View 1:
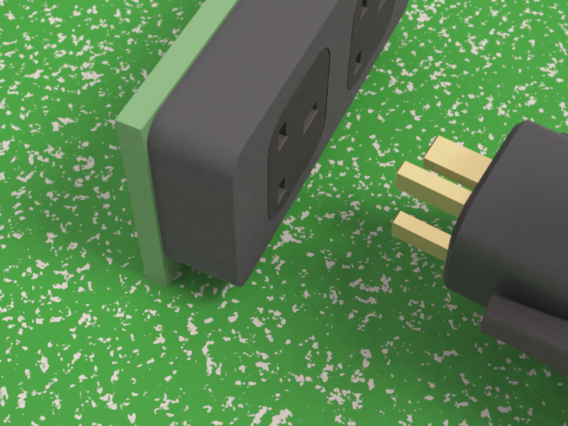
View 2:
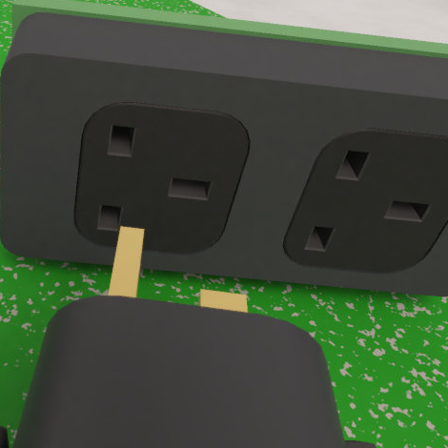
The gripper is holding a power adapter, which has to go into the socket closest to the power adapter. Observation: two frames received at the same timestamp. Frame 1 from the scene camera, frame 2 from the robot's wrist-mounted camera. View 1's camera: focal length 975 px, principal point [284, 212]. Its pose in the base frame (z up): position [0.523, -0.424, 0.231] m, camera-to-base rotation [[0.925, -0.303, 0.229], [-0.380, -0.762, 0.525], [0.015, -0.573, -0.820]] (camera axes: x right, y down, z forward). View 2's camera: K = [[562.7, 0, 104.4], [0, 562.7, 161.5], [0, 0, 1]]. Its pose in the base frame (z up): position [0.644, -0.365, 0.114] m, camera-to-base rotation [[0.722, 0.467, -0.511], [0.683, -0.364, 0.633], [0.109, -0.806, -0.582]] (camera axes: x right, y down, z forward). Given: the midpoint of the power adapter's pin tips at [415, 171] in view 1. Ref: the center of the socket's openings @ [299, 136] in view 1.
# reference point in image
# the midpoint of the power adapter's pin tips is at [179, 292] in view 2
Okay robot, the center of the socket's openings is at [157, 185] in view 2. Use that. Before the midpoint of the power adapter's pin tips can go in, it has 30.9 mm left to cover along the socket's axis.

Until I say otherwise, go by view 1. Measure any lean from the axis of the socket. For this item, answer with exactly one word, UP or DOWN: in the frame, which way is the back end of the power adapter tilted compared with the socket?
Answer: DOWN
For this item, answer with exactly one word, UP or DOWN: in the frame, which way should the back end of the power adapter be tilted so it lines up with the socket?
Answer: UP
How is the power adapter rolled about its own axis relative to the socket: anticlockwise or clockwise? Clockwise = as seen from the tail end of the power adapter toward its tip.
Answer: Anticlockwise
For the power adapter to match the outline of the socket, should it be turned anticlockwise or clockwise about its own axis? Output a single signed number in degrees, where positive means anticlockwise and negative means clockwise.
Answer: -4
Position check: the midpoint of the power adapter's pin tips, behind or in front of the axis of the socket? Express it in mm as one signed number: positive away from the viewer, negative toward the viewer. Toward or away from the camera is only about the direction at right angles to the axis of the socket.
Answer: 1.5
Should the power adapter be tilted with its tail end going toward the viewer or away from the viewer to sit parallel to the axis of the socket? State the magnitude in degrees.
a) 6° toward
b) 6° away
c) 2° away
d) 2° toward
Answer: b
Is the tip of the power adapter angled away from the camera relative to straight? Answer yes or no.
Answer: yes
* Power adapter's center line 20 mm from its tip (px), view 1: [487, 205]
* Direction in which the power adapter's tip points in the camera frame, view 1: [-0.84, -0.43, 0.32]
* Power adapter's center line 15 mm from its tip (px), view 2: [176, 361]
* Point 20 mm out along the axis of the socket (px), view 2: [162, 248]
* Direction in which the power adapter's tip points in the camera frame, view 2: [0.14, -0.54, 0.83]
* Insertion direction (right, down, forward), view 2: [0.02, -0.58, 0.81]
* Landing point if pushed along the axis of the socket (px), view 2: [168, 186]
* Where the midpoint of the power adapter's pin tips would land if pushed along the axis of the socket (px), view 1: [303, 129]
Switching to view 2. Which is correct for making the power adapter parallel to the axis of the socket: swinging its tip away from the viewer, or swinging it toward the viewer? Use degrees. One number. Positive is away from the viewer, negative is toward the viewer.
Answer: -3
